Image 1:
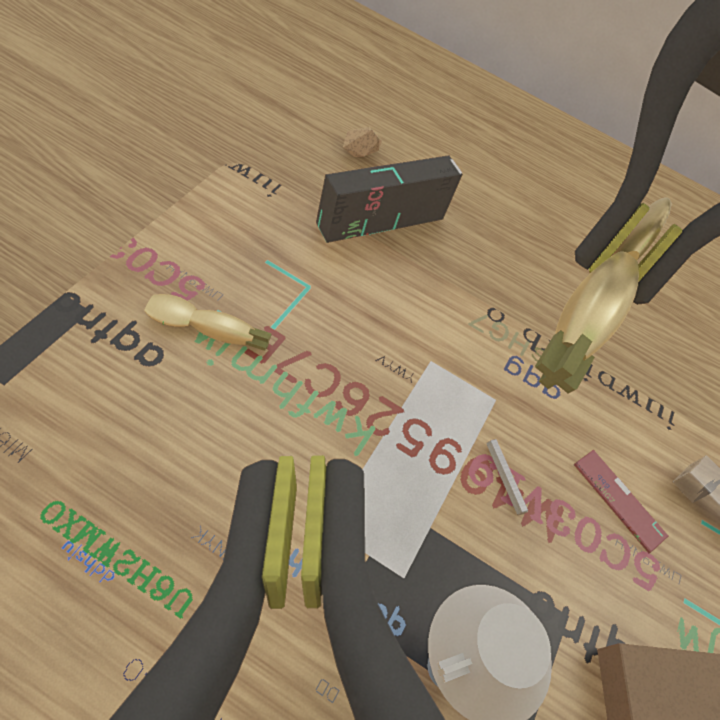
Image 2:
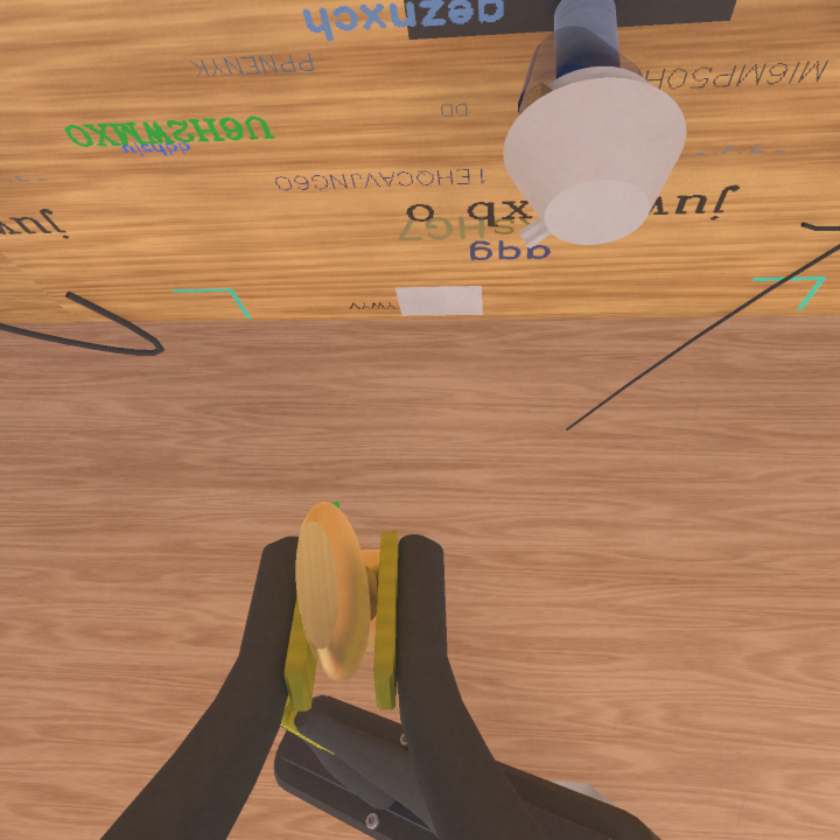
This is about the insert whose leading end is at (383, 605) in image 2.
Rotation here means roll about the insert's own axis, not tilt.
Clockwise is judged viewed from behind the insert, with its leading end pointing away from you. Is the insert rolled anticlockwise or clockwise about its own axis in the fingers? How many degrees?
6.7 deg anticlockwise

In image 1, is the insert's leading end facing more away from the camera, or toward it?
Toward

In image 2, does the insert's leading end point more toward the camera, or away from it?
Away
